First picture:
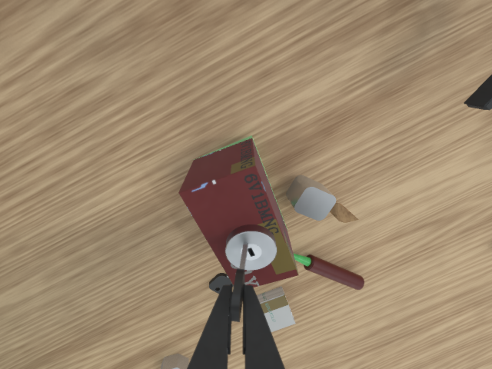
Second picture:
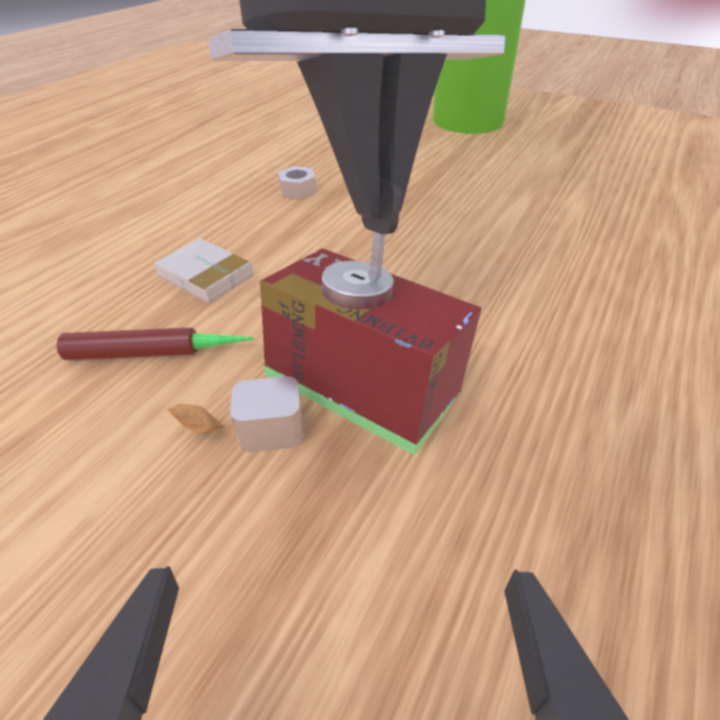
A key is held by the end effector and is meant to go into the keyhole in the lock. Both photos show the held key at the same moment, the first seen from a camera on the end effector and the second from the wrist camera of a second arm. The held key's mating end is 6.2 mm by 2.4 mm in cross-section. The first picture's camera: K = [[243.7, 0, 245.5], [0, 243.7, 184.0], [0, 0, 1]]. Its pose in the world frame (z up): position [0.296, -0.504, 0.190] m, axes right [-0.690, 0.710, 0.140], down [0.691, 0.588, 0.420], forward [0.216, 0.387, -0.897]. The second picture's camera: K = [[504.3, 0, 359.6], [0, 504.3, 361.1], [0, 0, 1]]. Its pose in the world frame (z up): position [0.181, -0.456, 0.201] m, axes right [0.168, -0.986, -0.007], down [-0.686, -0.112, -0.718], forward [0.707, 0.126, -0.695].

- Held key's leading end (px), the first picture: [246, 243]
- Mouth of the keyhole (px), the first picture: [251, 252]
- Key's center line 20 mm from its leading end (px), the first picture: [241, 276]
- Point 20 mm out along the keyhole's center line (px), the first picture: [252, 281]
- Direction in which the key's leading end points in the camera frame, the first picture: [0.12, -0.61, 0.78]
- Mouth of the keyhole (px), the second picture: [357, 276]
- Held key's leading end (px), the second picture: [373, 281]
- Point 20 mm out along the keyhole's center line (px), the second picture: [361, 230]
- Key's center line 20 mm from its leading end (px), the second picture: [378, 230]
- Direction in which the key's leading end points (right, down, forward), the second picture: [-0.08, 0.90, 0.42]
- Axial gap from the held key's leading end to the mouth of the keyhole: 0.6 mm
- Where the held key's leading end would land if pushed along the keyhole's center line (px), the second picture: [373, 282]
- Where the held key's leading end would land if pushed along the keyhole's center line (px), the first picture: [246, 242]
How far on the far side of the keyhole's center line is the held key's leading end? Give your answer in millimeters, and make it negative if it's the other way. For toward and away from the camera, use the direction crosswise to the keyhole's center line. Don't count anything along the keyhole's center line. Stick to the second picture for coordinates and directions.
-3.7
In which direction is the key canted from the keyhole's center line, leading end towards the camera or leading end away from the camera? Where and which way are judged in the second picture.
Towards
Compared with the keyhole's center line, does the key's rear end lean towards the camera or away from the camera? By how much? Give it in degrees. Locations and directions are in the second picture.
13 deg away
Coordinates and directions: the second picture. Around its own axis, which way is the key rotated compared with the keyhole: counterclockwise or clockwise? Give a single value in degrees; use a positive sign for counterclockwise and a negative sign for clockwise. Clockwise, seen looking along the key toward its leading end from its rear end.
-22
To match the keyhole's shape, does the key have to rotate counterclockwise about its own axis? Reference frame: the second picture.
Yes
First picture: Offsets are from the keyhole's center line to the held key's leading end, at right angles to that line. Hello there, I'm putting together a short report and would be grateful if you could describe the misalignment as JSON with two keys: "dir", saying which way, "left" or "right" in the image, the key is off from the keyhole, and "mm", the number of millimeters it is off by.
{"dir": "left", "mm": 2.6}
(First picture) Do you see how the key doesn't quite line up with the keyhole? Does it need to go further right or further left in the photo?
It needs to go further right.
